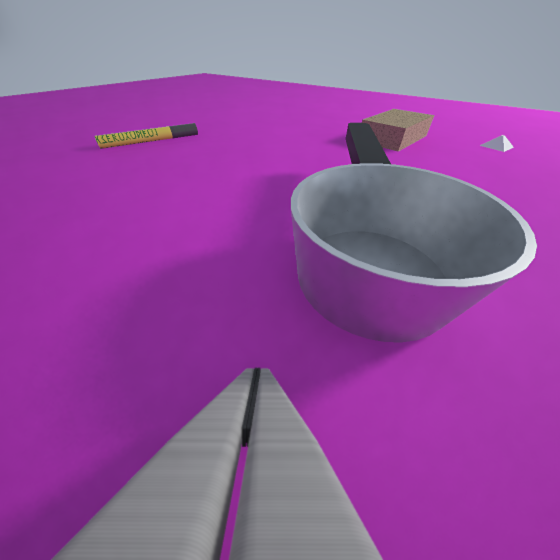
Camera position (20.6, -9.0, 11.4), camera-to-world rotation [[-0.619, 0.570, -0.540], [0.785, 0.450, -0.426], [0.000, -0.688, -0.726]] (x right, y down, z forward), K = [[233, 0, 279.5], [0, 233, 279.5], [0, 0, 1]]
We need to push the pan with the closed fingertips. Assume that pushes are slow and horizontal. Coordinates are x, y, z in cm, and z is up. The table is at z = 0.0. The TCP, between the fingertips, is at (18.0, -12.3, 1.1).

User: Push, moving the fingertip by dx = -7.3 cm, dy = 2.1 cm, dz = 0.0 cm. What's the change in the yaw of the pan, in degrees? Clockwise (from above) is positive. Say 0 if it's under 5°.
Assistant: -12

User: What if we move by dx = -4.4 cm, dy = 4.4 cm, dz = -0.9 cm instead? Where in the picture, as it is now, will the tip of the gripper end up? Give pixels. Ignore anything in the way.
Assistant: (386, 366)
